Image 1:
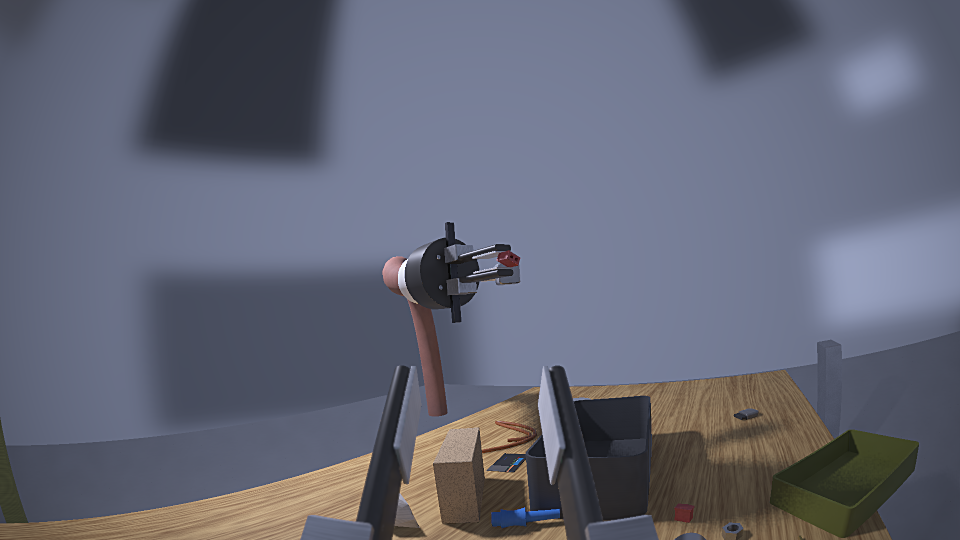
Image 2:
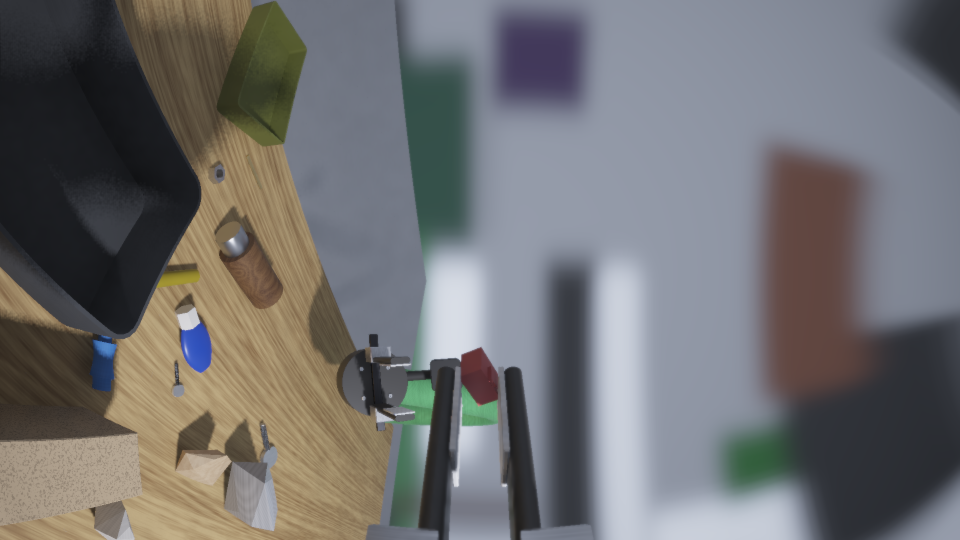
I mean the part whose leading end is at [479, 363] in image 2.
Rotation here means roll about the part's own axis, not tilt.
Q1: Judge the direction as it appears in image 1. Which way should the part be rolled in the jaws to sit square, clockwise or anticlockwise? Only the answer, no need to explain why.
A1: anticlockwise
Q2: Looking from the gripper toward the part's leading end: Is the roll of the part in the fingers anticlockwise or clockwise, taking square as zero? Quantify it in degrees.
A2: 26.0° anticlockwise
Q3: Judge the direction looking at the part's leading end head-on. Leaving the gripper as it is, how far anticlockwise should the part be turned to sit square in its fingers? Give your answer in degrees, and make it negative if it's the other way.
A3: +26.0
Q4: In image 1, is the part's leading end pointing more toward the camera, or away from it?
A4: toward
